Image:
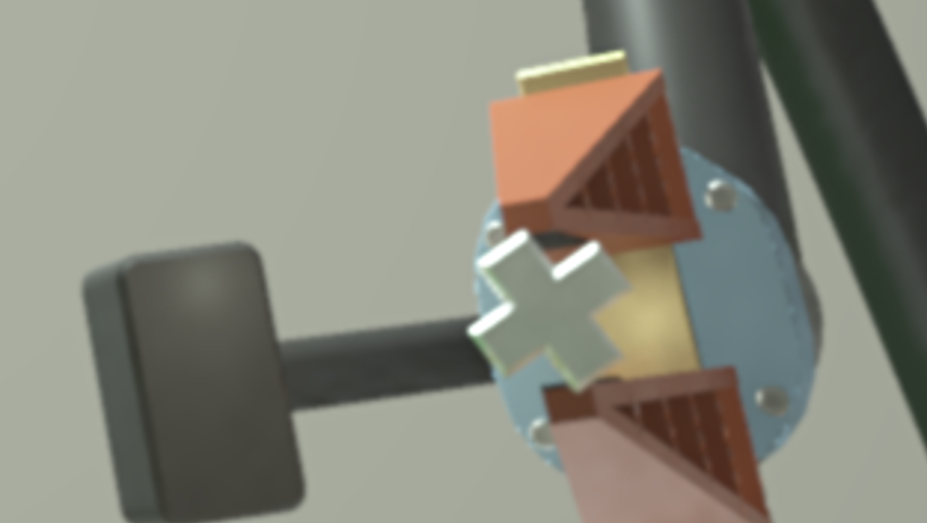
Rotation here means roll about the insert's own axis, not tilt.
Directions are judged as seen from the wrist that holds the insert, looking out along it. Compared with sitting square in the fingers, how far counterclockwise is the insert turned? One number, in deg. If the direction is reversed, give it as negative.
-25.4

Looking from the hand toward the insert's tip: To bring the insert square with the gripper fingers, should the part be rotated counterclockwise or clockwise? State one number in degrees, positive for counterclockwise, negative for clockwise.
+25.4

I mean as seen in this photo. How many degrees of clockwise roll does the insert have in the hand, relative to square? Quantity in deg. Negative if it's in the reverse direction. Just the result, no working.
-25.4

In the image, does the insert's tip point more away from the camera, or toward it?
Toward
